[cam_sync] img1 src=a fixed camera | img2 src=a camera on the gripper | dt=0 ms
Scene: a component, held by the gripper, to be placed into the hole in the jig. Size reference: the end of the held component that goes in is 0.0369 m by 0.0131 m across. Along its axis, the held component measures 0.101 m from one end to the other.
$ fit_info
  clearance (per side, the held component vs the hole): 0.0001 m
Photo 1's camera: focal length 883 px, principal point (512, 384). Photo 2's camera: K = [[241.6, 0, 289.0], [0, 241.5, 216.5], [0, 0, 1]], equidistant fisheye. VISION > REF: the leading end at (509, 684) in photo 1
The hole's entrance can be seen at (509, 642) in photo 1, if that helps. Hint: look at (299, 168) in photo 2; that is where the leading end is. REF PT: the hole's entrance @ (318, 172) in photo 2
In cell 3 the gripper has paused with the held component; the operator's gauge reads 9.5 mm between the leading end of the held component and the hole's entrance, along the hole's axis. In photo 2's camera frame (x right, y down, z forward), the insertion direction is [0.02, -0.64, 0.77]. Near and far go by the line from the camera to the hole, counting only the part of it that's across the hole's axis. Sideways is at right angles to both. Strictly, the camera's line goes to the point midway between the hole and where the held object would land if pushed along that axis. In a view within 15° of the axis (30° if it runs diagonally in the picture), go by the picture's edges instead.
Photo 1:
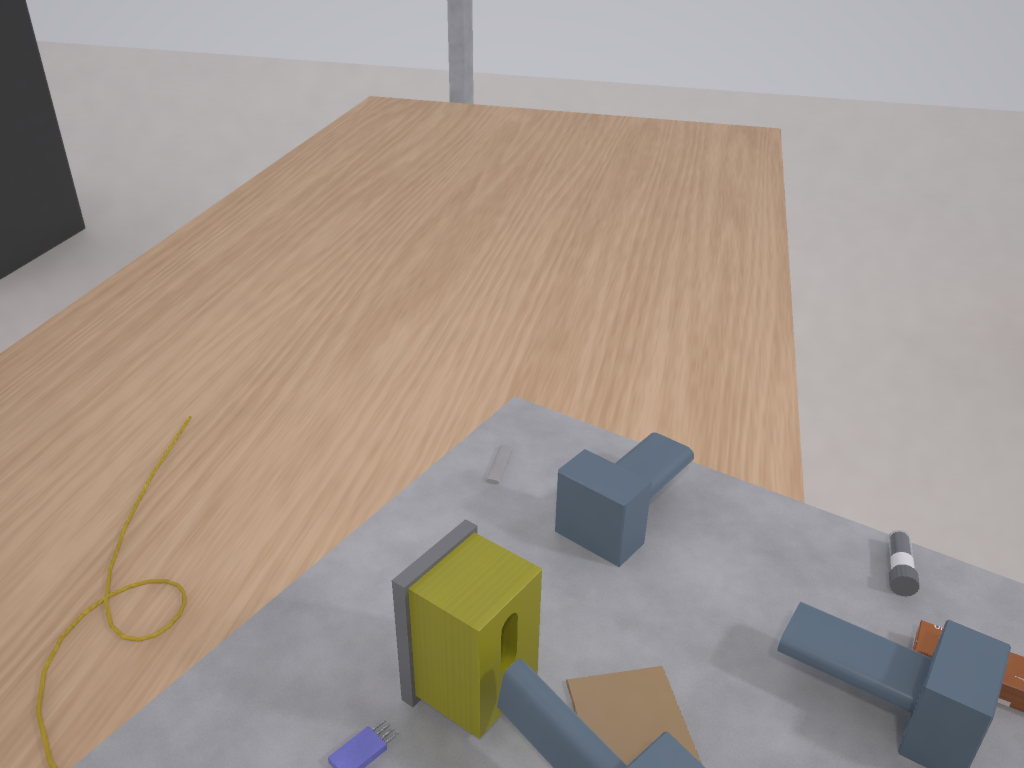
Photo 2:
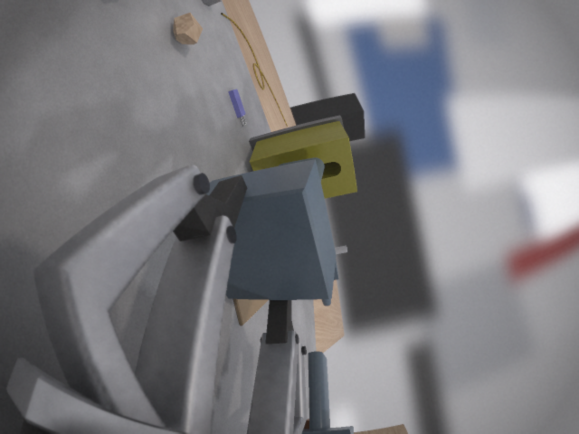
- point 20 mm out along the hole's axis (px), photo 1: (542, 662)
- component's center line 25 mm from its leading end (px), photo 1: (545, 721)
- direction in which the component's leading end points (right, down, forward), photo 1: [-0.67, -0.52, 0.53]
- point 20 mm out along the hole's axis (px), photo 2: (320, 185)
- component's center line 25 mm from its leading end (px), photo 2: (293, 181)
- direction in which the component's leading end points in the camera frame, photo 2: [0.21, -0.52, 0.83]
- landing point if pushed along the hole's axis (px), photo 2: (299, 163)
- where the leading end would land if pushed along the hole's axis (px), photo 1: (494, 674)

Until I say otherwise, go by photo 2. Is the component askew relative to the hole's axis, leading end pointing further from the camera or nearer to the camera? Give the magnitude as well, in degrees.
8.9 deg further

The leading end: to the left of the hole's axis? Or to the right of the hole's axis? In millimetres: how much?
13.9 mm left

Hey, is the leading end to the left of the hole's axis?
yes

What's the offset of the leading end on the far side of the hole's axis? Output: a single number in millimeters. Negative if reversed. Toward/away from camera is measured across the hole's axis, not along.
-9.9

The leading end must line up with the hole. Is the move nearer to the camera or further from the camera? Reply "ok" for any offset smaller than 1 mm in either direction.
further

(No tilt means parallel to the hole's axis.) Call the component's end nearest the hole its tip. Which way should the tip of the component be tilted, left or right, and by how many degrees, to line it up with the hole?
Left, 9.7 degrees

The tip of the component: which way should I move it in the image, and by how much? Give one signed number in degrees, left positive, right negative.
9.7°

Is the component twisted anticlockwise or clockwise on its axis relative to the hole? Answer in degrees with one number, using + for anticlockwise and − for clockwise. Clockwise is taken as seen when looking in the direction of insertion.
0.0

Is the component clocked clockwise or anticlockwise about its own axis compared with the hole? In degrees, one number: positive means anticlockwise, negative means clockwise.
0.0

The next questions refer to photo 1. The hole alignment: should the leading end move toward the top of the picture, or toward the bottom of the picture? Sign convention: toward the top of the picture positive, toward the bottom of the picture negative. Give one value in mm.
16.7

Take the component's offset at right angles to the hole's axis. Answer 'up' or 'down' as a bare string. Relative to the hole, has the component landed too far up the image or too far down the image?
down

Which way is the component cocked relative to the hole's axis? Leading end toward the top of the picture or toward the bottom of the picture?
up

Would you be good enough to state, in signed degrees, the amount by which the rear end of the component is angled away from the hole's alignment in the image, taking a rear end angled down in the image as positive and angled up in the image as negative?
+13.1°
